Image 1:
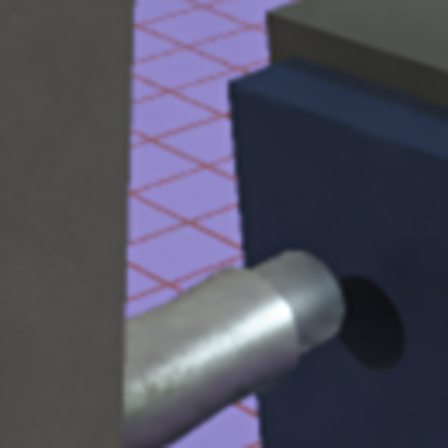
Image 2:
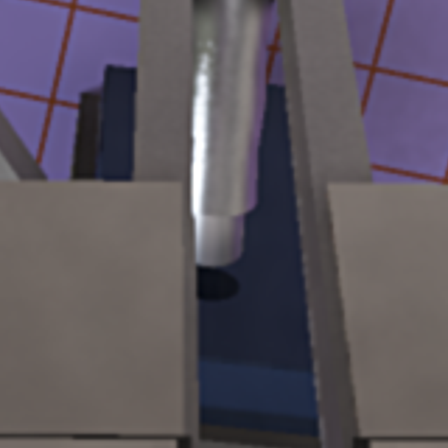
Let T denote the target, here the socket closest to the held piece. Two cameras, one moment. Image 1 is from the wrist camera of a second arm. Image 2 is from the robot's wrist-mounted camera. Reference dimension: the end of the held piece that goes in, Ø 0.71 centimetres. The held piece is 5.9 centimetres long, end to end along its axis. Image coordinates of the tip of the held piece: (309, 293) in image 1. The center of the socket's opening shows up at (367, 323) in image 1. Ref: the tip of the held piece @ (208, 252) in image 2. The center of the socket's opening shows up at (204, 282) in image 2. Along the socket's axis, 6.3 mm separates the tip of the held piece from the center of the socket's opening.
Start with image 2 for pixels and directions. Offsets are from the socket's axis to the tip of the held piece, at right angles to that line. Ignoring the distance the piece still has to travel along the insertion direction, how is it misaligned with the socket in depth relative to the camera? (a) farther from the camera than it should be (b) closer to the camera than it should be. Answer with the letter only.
b

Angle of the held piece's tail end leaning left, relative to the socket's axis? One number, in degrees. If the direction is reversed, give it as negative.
3

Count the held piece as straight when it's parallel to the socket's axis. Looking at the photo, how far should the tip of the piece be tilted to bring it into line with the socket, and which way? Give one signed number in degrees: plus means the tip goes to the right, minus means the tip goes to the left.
-3°
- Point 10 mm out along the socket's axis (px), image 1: (274, 370)
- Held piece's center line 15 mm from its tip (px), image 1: (166, 371)
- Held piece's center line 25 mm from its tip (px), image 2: (226, 34)
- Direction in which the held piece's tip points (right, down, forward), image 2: [-0.07, 0.97, 0.22]
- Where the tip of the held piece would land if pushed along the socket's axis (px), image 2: (200, 305)
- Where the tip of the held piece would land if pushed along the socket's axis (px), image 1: (368, 265)

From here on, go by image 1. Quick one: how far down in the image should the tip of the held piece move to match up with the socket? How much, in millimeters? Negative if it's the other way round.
3.9

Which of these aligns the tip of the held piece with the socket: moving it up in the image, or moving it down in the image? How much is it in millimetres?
Down, 3.9 mm
